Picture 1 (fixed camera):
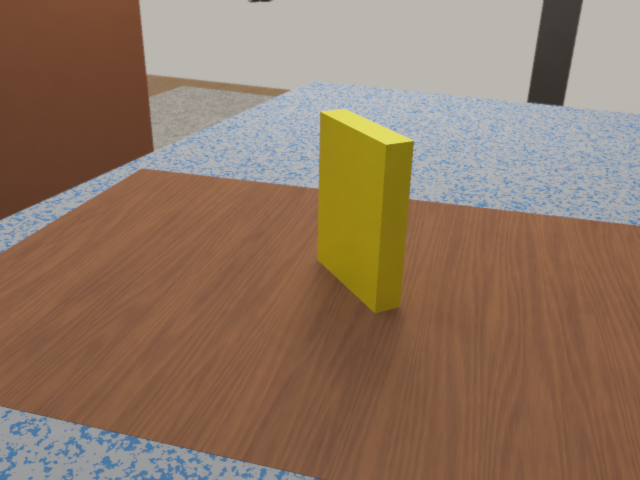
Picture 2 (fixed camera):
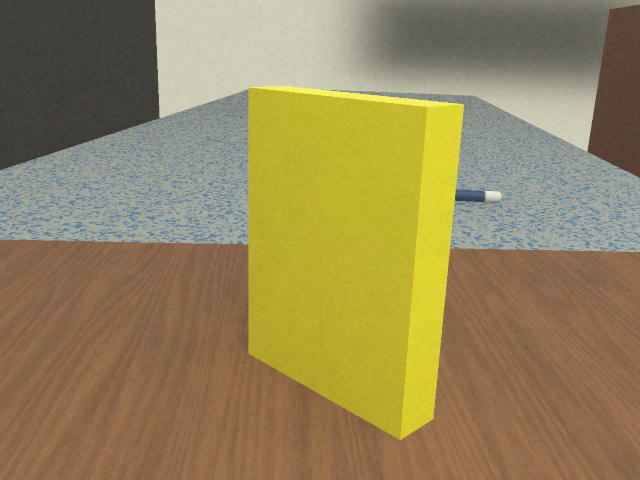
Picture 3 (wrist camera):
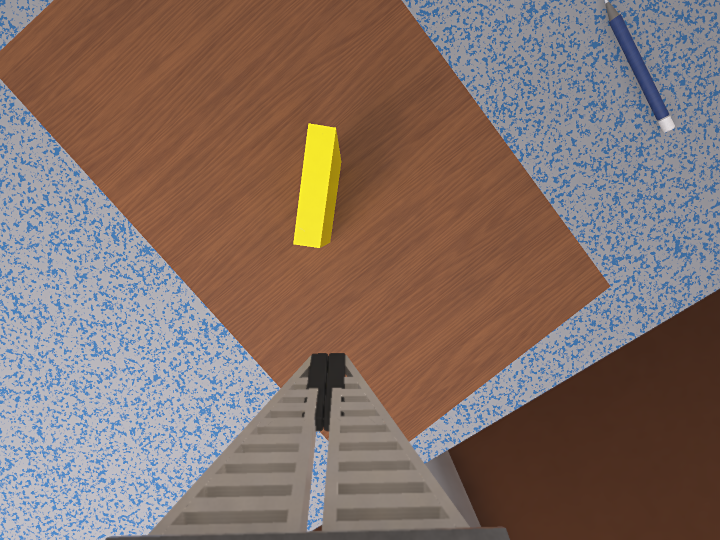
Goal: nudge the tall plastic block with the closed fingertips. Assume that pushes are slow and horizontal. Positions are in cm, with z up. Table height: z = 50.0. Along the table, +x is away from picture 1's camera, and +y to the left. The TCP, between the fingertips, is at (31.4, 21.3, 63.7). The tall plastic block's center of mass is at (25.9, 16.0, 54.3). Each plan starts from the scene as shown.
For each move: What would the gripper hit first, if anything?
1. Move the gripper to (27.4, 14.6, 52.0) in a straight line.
The tall plastic block
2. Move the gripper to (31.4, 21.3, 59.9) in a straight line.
Nothing
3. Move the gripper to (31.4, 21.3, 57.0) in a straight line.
Nothing
